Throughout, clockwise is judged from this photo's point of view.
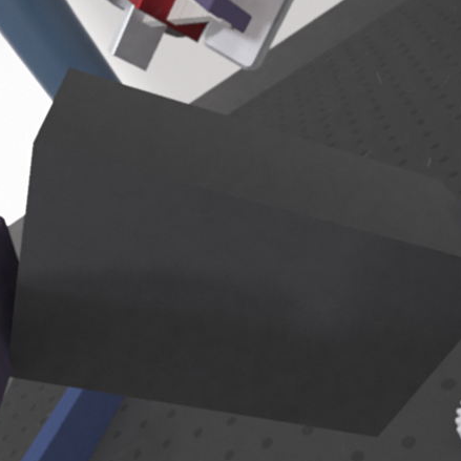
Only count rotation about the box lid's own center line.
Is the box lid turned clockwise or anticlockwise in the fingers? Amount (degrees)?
Clockwise, 20 degrees
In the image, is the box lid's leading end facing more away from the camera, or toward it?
Away
